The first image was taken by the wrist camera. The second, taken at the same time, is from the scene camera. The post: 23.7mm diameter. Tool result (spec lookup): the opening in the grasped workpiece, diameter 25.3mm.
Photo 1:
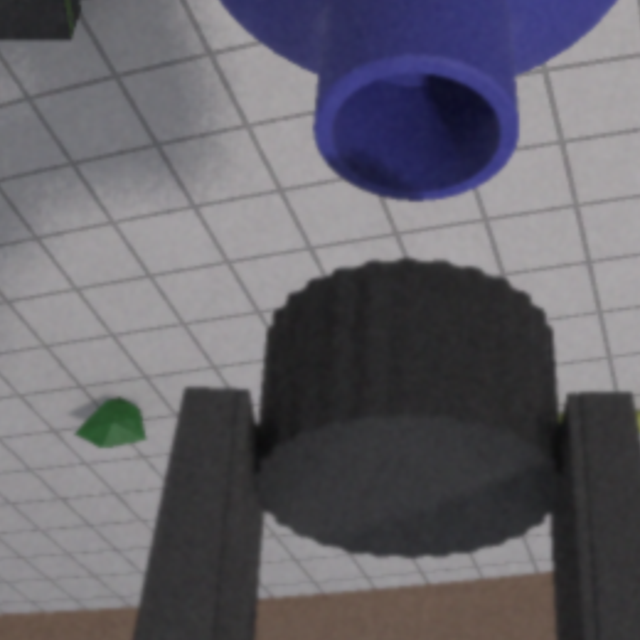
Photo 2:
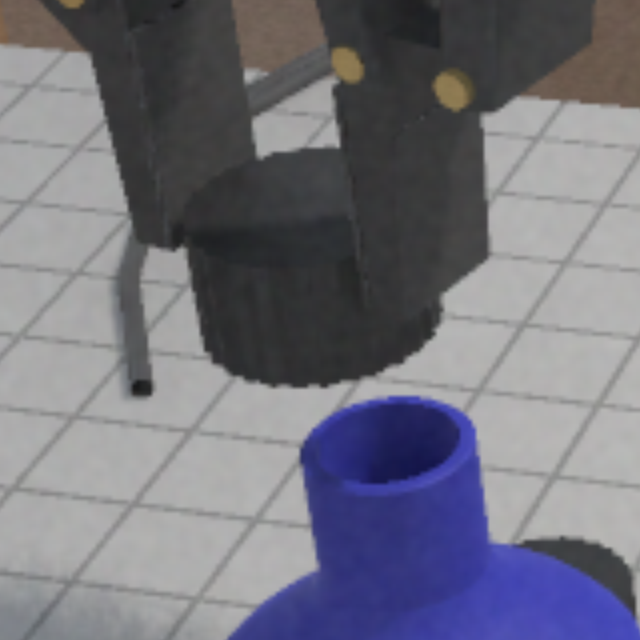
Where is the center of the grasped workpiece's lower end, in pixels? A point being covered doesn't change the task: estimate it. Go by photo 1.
[410, 348]
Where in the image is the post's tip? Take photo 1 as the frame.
[416, 135]
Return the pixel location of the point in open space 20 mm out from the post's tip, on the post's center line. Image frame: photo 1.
[415, 273]
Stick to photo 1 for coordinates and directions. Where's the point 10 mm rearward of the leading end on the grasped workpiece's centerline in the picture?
[409, 428]
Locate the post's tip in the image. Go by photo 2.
[388, 442]
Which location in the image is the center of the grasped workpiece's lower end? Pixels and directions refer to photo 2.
[323, 323]
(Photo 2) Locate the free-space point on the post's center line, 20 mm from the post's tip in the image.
[369, 317]
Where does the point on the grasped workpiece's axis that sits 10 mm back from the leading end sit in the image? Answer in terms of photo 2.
[312, 257]
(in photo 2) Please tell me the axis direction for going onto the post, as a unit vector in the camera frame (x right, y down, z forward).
[0.01, 0.84, 0.53]
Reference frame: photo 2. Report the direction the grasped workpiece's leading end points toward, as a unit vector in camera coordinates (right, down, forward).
[0.01, 0.84, 0.53]
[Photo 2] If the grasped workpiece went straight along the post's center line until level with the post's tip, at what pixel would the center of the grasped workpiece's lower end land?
[346, 472]
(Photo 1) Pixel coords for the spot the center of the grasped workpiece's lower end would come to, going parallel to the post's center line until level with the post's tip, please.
[411, 184]
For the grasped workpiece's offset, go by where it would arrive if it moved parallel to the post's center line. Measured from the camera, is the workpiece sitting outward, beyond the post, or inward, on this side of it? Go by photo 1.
Outward
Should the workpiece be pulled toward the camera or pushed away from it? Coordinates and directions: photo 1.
pulled
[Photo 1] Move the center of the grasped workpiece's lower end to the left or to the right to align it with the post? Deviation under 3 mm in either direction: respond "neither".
neither
